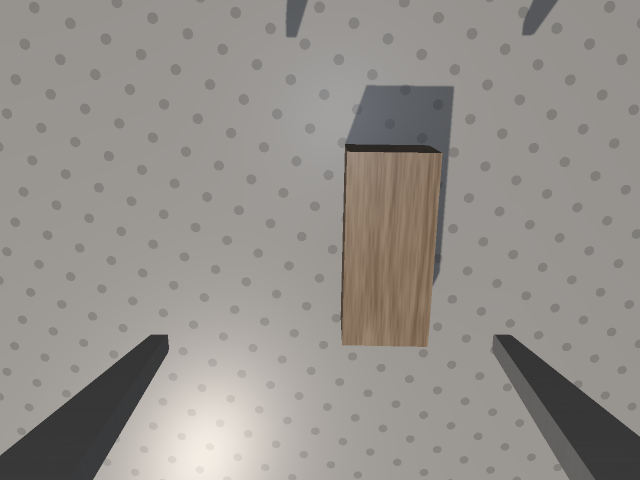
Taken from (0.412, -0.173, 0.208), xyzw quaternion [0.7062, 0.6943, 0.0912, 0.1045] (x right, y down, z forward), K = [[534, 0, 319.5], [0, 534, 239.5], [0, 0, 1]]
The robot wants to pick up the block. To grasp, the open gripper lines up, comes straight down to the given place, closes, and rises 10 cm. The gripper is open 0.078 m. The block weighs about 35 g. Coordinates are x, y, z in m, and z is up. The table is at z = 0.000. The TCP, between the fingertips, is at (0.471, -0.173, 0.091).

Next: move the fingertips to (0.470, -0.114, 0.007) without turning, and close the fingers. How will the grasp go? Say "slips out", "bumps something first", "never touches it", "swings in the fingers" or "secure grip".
bumps something first

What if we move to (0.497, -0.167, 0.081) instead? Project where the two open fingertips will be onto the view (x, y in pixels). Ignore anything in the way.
(210, 410) and (497, 411)

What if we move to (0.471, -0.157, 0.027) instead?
(265, 259) and (485, 258)

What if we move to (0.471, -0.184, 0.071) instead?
(150, 309) and (431, 309)

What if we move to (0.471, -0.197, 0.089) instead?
(75, 340) and (394, 340)

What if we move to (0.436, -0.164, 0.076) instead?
(210, 185) and (524, 184)

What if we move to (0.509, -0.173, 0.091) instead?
(182, 474) and (482, 475)

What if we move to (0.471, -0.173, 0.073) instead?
(187, 311) and (473, 311)

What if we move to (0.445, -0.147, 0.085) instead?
(276, 229) and (607, 228)
